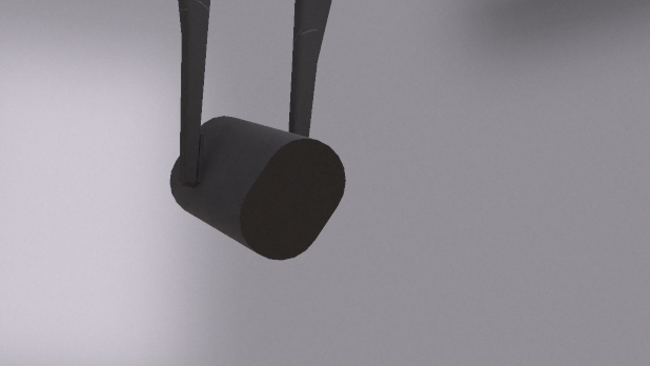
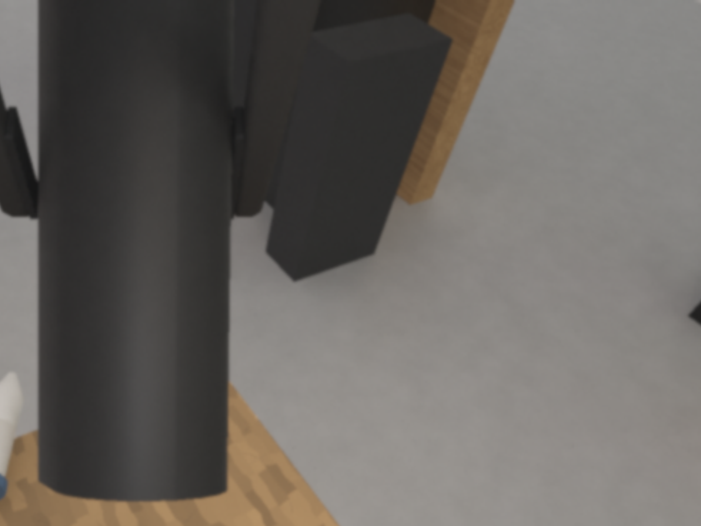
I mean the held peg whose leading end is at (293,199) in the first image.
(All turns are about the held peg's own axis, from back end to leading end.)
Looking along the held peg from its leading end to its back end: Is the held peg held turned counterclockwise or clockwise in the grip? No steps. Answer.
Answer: clockwise
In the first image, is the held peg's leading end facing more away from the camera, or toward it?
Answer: toward
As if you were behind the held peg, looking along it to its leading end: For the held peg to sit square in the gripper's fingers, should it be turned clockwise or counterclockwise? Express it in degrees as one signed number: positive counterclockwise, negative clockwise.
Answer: -23.2
